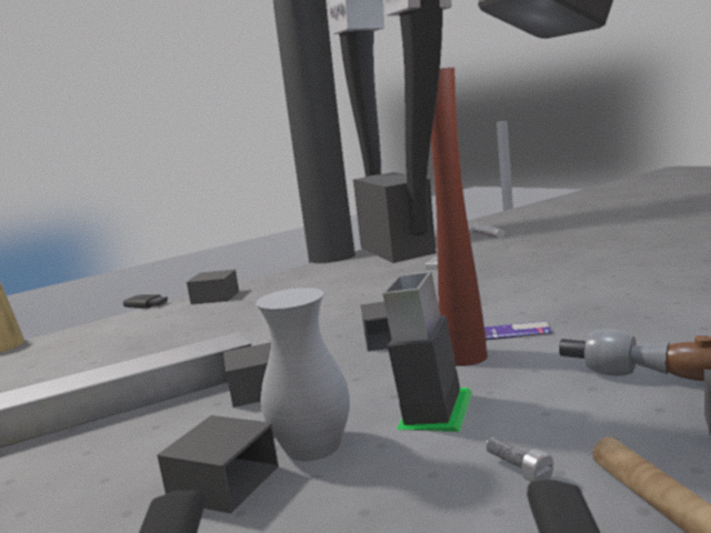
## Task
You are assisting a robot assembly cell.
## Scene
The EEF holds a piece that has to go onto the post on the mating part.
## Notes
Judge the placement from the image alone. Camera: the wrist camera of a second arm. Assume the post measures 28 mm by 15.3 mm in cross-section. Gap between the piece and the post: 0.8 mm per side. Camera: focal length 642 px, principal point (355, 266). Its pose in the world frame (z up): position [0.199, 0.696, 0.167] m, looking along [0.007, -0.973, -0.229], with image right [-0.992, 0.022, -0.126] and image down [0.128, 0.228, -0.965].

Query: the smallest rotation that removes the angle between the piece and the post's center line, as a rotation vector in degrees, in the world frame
[4, 5, 0]
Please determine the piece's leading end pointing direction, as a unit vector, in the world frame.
[0.01, -0.04, -1.00]
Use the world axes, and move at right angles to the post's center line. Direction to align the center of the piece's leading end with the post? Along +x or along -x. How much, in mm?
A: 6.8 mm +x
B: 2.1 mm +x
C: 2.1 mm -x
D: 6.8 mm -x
C
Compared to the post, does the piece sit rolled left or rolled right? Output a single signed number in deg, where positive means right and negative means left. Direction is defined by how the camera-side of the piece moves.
+40
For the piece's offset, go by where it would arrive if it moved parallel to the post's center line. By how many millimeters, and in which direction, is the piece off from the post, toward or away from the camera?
5.1 mm toward the camera
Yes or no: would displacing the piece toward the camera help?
No
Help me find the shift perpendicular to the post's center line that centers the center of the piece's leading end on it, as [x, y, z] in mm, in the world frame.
[-2.1, -5.0, 0.0]
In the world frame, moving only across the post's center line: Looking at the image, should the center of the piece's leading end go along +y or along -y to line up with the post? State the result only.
-y
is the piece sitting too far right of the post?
no
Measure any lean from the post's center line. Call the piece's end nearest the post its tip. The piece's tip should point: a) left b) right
b
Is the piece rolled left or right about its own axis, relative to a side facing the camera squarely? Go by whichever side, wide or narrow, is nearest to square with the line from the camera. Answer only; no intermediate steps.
Right
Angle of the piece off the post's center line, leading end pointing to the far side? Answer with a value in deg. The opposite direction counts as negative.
+4
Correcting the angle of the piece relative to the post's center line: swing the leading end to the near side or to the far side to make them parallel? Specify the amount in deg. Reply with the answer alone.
Near side, 4°
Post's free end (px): (407, 281)
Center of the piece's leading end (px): (397, 251)
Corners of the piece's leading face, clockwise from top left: (360, 248), (400, 240), (436, 253), (393, 263)
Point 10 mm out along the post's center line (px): (403, 259)
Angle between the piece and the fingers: 3°
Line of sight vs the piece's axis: 75°
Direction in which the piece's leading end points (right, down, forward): [0.11, 0.96, 0.27]
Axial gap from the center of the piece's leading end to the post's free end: 15.0 mm
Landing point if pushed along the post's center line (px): (404, 285)
